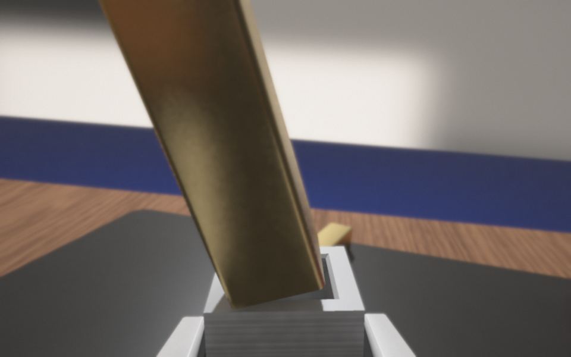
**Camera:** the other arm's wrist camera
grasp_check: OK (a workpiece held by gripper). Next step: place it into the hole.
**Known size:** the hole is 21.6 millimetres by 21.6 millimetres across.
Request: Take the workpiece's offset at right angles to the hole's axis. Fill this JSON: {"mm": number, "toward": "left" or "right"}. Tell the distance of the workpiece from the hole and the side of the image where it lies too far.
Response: {"mm": 1.5, "toward": "left"}
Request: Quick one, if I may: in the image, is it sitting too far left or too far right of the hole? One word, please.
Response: left
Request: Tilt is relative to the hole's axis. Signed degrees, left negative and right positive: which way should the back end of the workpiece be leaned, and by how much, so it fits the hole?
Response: +15°
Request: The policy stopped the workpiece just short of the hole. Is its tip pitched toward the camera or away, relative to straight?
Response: Its tip is pitched away from the camera.
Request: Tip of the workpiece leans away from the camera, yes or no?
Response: Yes
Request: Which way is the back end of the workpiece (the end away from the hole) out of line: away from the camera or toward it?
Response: Toward it
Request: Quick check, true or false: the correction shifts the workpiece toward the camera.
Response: False
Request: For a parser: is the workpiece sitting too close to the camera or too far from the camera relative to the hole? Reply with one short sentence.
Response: It is too close to the camera.
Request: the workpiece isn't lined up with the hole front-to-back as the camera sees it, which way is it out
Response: forward, toward the camera
